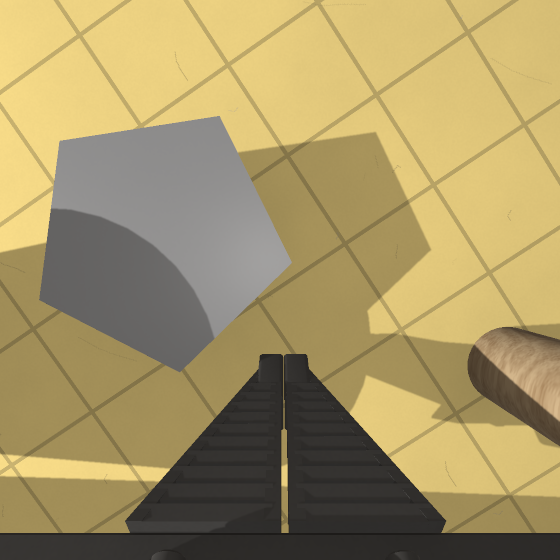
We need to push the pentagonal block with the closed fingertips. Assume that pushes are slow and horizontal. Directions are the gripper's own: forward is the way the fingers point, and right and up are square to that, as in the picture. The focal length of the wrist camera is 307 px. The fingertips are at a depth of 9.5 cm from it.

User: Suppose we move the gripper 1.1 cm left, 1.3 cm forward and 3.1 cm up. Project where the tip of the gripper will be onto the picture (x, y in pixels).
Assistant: (246, 259)

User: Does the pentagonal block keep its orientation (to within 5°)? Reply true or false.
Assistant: false

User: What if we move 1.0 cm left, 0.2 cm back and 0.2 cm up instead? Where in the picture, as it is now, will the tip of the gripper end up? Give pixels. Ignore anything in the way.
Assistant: (251, 369)
